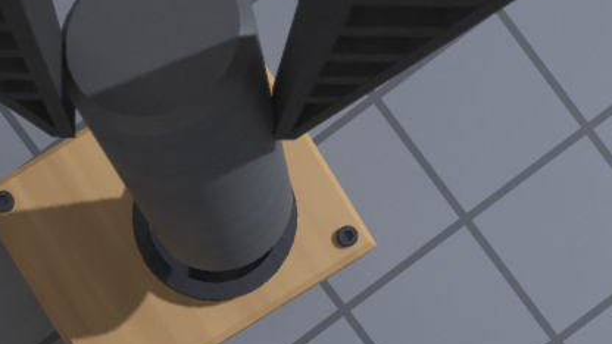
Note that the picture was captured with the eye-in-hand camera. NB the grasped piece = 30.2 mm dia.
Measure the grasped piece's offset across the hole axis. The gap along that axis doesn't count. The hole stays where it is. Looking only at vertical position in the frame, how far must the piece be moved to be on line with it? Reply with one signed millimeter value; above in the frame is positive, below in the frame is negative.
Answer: +1.6 mm
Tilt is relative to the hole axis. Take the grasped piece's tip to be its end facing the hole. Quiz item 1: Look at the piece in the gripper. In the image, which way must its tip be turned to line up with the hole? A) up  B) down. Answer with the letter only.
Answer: A
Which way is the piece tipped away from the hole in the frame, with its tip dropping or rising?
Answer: dropping
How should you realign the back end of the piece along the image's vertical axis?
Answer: Tilt it down
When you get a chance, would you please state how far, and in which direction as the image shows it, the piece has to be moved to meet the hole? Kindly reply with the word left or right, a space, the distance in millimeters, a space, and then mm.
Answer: left 0.7 mm
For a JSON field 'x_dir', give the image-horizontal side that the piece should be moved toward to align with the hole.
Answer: left
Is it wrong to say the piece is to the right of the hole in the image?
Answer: No
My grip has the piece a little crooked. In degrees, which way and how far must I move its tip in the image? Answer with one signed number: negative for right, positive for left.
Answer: 12°
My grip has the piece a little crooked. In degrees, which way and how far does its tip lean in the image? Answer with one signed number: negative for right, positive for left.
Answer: -12°
